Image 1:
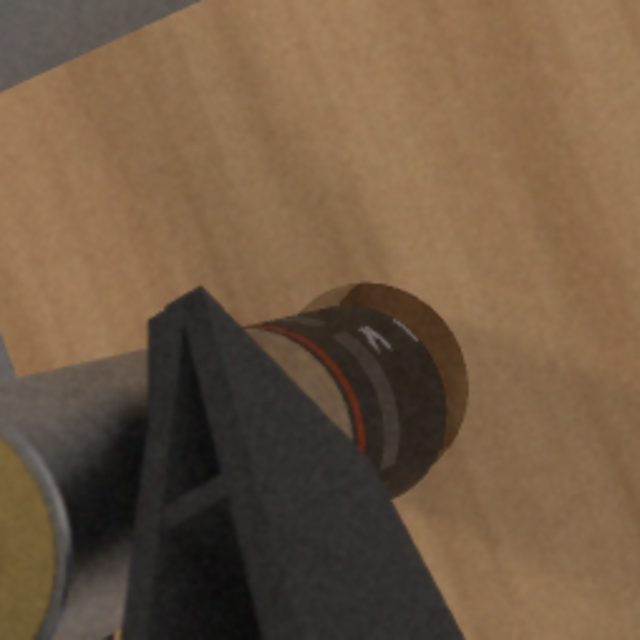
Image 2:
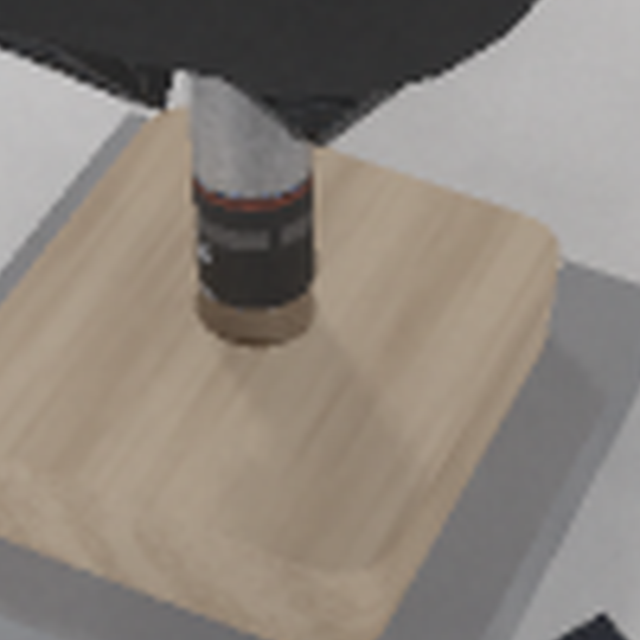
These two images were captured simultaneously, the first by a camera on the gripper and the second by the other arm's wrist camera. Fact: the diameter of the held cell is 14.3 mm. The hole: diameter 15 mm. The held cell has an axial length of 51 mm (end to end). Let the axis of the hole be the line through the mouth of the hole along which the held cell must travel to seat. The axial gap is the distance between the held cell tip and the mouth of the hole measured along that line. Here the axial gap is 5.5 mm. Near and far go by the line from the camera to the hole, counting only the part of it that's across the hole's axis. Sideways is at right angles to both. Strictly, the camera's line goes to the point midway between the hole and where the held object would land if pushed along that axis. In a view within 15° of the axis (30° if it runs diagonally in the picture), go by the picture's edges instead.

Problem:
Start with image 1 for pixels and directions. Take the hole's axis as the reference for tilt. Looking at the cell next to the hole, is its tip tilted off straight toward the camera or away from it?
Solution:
Its tip is tilted off toward the camera.
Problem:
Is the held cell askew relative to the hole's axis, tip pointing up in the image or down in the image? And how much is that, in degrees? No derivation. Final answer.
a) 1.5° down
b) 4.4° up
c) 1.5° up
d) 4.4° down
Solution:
d
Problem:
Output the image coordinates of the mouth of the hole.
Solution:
(369, 382)
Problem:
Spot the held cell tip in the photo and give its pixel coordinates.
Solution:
(355, 404)
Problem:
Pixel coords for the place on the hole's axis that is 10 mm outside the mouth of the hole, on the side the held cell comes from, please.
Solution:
(330, 404)
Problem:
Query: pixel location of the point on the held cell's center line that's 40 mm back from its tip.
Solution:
(53, 508)
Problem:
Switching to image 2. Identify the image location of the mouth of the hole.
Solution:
(255, 305)
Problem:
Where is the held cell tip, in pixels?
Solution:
(256, 276)
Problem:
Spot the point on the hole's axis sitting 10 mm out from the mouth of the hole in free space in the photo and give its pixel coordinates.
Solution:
(260, 244)
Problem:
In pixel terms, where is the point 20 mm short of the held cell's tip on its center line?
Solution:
(251, 138)
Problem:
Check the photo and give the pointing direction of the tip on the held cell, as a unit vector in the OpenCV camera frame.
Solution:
[0.01, 0.76, 0.65]
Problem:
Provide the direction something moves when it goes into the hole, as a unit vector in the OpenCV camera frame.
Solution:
[-0.07, 0.69, 0.72]
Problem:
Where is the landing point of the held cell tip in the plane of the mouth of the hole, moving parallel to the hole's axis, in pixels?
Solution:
(254, 309)
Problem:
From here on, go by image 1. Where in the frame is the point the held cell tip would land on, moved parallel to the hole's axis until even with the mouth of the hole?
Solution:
(375, 392)
